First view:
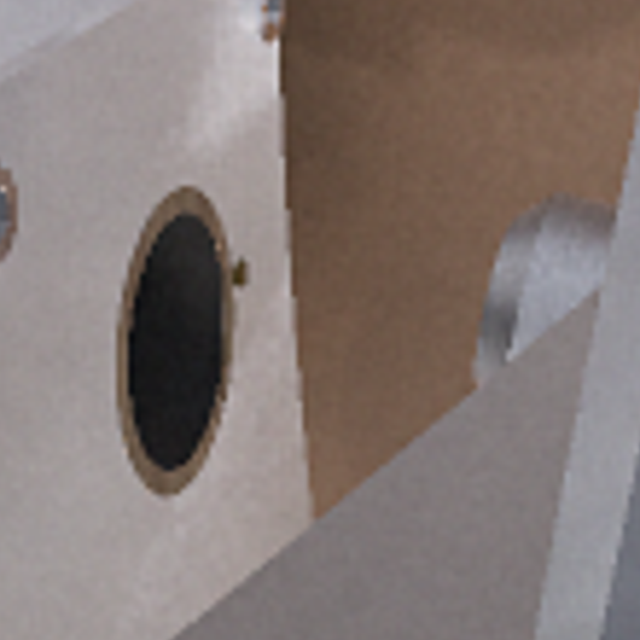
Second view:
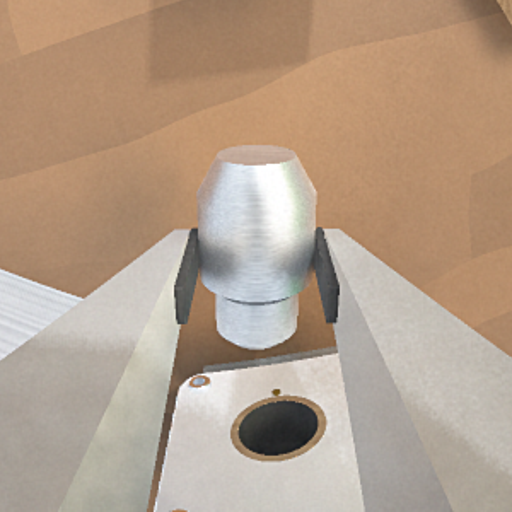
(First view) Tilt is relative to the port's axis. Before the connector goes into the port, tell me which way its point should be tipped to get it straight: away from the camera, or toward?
Away
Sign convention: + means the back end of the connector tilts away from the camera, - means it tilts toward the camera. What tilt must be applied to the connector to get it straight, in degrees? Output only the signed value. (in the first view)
-5
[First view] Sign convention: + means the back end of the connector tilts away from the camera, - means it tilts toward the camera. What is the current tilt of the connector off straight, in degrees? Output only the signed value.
+5
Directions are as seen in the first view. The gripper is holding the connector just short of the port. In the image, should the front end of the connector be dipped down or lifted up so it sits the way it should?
down
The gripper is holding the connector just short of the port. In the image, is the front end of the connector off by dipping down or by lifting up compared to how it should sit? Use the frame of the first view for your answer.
up
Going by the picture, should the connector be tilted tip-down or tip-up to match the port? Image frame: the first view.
tip-down
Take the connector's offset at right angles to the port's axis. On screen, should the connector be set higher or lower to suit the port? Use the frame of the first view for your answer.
lower
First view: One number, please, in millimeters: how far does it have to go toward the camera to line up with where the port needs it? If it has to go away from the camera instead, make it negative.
+7.5 mm
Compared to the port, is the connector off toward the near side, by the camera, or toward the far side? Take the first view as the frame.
Toward the far side, 7.5 mm.
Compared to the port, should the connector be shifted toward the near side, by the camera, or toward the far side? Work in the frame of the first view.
Toward the near side, 7.5 mm.
